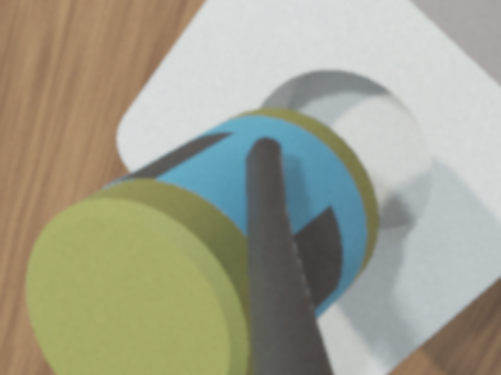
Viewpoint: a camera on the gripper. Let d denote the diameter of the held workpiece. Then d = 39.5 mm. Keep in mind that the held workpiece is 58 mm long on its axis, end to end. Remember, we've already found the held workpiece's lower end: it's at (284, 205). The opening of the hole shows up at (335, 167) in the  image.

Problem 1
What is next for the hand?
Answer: It's lined up and straight, so push it straight in.
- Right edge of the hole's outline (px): (431, 184)
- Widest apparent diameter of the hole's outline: 198 px
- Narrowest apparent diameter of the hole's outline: 177 px
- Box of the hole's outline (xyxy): [246, 69, 431, 259]
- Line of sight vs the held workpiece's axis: 31 deg
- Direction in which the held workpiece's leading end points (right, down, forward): [0.50, -0.37, 0.79]
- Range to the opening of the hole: 23.6 cm
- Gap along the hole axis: 25.4 mm
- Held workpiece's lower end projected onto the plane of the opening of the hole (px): (335, 167)
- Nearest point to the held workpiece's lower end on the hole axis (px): (284, 205)
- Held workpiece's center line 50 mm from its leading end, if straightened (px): (151, 307)
